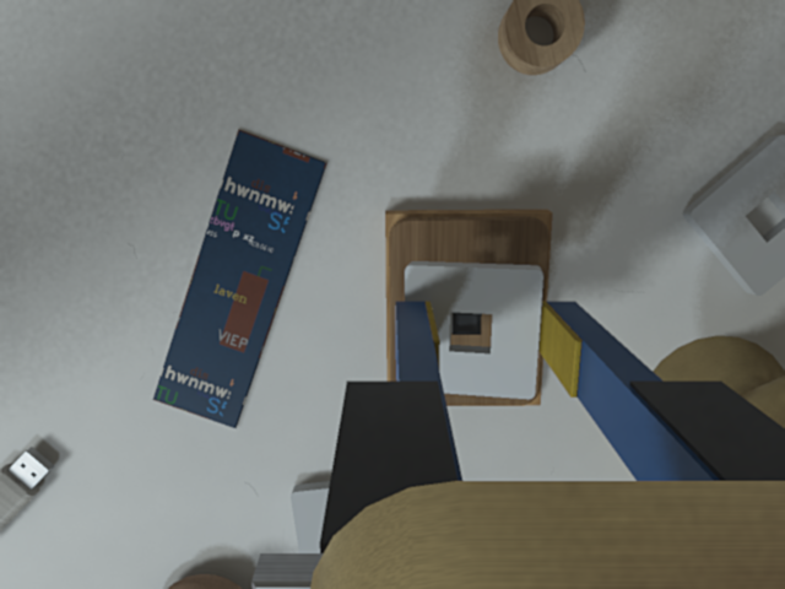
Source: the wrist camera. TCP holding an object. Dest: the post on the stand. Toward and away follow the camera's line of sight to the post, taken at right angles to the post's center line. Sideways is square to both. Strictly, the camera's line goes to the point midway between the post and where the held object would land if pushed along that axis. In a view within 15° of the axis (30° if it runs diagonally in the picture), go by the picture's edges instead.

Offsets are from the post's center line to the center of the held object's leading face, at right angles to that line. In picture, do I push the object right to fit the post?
No
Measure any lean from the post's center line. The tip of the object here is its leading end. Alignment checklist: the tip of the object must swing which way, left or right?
left
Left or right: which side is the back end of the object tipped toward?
Left
